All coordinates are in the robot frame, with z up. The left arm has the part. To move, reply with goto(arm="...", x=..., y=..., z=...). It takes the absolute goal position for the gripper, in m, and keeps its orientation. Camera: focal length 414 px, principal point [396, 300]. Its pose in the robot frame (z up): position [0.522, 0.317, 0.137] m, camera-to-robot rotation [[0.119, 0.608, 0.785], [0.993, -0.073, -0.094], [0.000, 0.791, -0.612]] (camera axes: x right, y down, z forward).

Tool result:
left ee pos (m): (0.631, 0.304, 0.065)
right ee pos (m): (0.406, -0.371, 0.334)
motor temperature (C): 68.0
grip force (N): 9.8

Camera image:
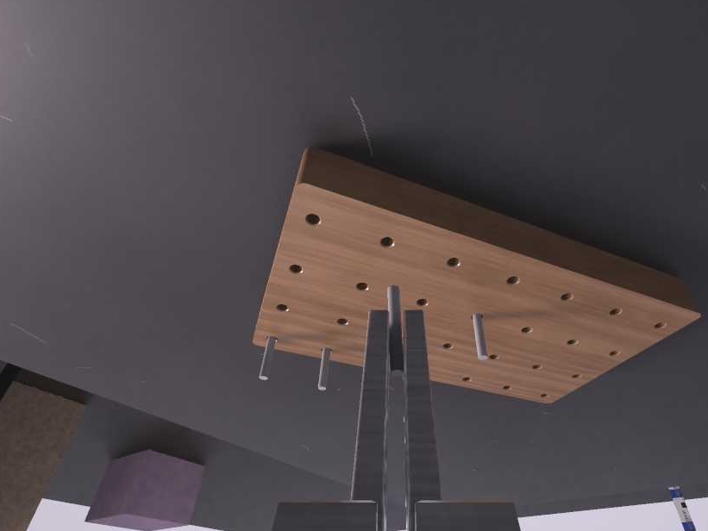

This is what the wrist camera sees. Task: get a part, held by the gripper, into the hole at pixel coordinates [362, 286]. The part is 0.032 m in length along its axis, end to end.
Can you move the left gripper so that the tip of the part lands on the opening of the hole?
goto(arm="left", x=0.658, y=0.287, z=0.040)

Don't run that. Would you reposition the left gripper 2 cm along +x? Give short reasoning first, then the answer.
Now at (0.631, 0.304, 0.065)
Move by (0.020, 0.000, 0.000)
x: 0.631 + 0.020 = 0.651
y: 0.304 + 0.000 = 0.304
z: 0.065 + 0.000 = 0.065
Answer: goto(arm="left", x=0.651, y=0.304, z=0.065)
